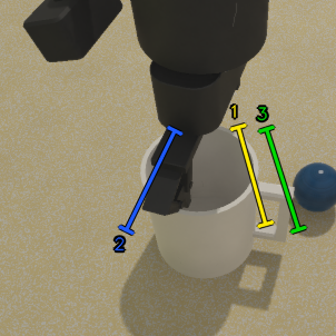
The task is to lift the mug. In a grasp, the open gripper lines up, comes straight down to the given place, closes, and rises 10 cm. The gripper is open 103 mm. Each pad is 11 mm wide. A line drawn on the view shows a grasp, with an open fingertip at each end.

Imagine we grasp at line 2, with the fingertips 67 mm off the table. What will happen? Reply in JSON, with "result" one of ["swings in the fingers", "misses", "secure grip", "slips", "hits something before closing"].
{"result": "slips"}
